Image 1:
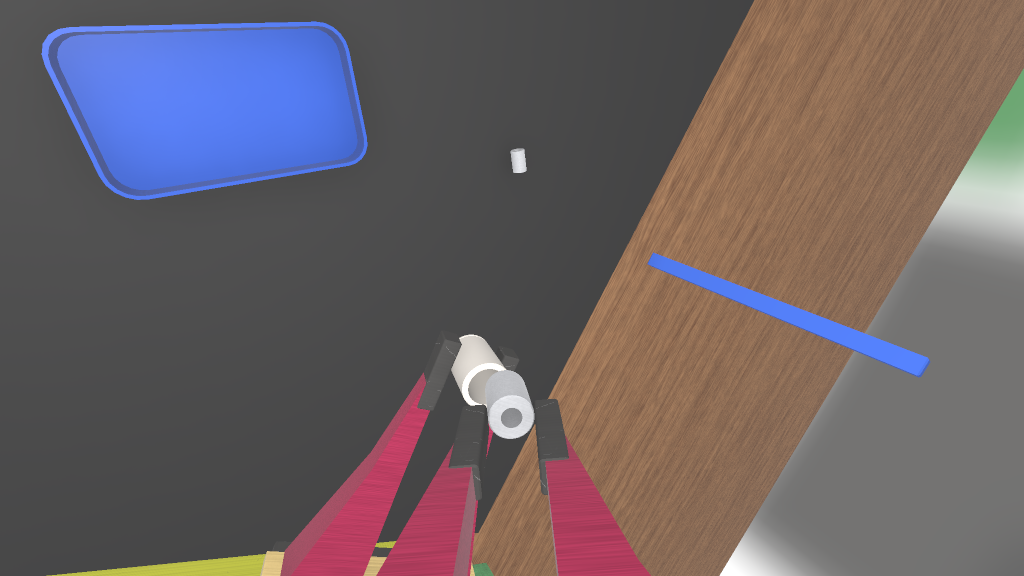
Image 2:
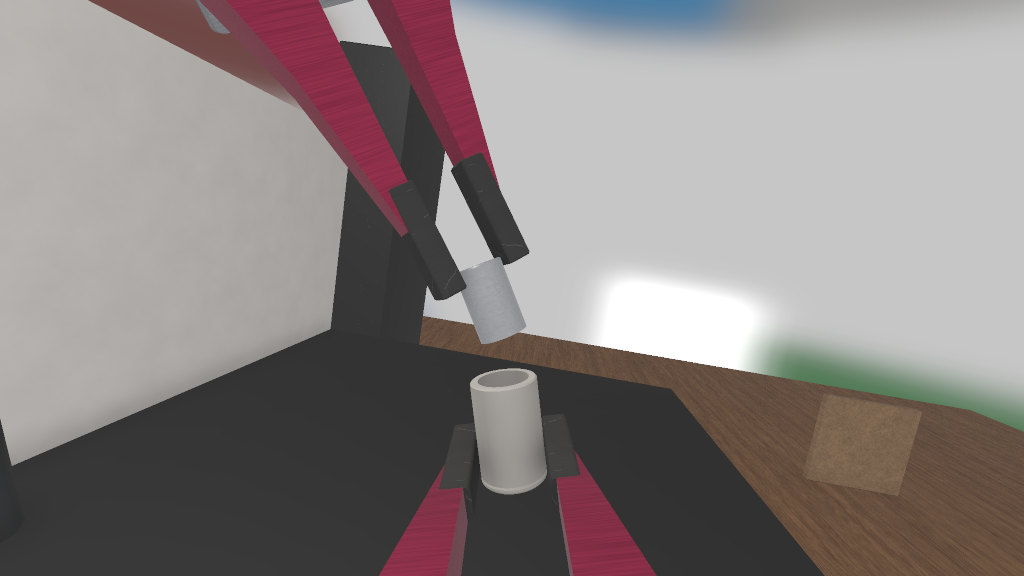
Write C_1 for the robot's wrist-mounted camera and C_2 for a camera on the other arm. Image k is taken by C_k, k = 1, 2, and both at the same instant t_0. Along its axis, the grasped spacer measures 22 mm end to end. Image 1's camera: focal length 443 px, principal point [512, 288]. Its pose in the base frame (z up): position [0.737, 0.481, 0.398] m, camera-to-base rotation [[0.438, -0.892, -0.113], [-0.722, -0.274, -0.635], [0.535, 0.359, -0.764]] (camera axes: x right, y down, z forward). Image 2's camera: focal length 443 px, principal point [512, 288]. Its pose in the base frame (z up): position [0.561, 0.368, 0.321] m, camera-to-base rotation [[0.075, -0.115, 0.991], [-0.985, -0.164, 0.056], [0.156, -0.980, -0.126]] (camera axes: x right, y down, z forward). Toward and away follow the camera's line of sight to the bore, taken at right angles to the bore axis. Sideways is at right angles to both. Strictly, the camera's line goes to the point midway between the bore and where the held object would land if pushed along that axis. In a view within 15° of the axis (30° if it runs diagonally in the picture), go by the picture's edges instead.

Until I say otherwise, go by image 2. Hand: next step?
Tilt the grasped spacer's back end 14.6 degrees right, pivoting on its tip. Move the grasped spacer 1.6 mm left and 5.4 mm closer to the camera. Then guide it straight in.
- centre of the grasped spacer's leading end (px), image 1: [505, 389]
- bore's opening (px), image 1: [487, 386]
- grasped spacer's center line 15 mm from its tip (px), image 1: [509, 408]
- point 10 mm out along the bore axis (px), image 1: [495, 400]
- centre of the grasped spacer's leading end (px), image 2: [503, 334]
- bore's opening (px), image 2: [503, 378]
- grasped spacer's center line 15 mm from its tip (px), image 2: [485, 286]
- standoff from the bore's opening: 11.4 mm
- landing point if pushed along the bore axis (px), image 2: [508, 372]
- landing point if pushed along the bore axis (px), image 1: [495, 374]
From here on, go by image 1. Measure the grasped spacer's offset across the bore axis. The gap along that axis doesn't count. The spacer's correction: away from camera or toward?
Away from the camera.
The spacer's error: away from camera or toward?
Toward the camera.
